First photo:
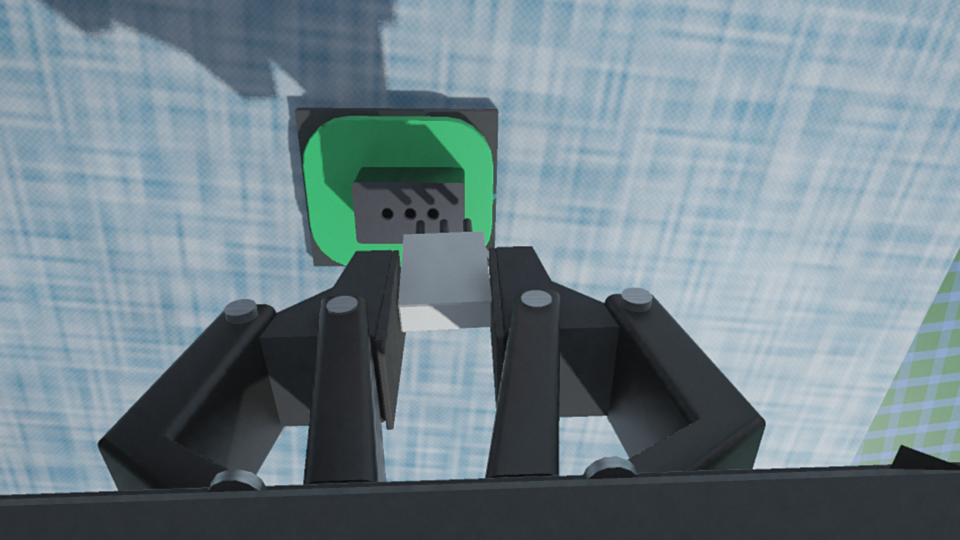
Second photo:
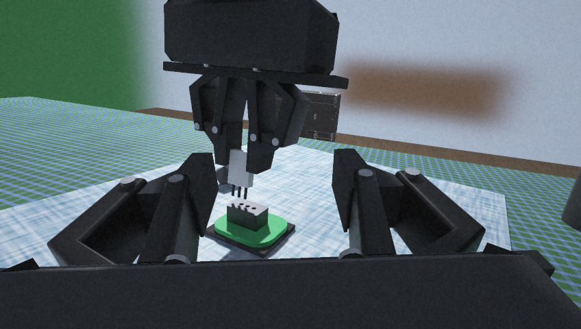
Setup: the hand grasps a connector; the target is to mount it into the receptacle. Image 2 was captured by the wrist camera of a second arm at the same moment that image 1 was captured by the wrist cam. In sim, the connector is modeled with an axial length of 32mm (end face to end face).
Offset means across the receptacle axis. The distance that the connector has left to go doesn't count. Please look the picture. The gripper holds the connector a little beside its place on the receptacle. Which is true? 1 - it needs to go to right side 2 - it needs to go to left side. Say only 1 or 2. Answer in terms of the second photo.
1
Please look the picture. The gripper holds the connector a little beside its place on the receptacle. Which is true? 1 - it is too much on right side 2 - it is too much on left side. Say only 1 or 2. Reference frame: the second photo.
2
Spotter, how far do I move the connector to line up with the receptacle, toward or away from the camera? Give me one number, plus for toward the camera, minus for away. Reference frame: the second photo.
+5 mm
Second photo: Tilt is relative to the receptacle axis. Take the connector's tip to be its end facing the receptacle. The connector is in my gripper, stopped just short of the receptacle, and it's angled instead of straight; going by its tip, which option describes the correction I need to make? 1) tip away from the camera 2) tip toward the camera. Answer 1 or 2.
1
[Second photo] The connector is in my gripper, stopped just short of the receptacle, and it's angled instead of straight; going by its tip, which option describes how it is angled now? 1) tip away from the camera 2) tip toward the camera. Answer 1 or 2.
2
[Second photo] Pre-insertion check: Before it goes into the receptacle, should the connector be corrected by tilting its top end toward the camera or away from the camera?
Its top end should be tilted 9.0° toward the camera.
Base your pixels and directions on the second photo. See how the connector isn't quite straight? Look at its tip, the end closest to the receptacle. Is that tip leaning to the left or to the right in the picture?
Left
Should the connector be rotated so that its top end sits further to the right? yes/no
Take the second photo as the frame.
no
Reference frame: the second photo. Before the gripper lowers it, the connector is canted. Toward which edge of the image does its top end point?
Right
